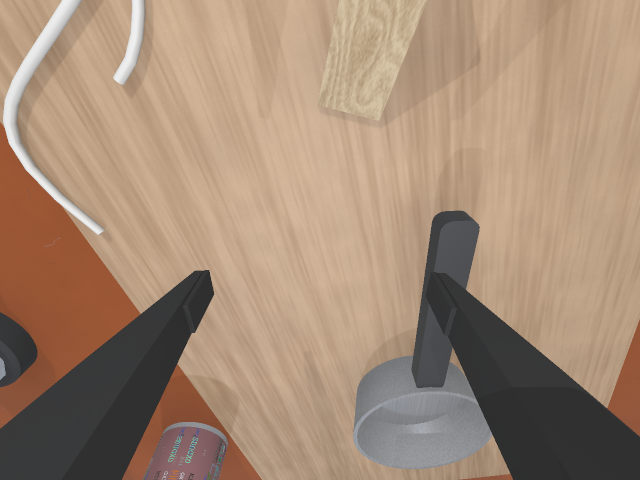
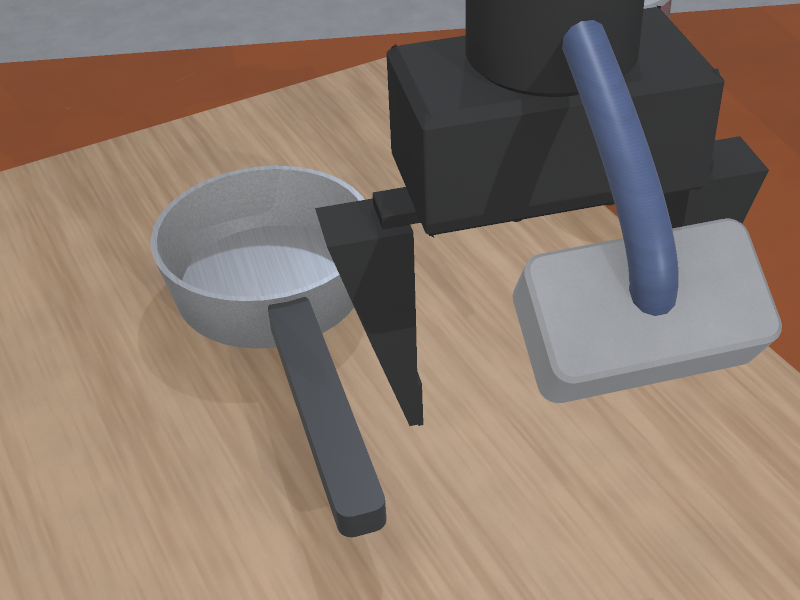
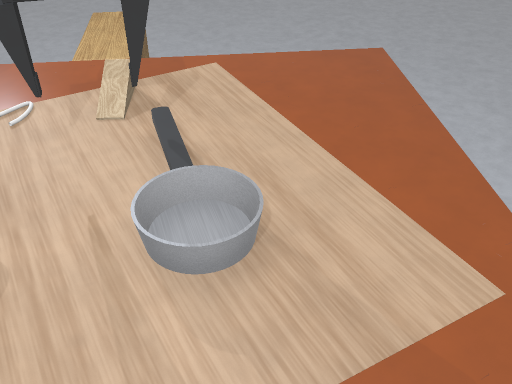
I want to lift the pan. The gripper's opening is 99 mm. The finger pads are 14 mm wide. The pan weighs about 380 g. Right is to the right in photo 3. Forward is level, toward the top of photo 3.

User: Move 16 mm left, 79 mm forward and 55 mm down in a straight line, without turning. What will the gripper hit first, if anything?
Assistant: Nothing
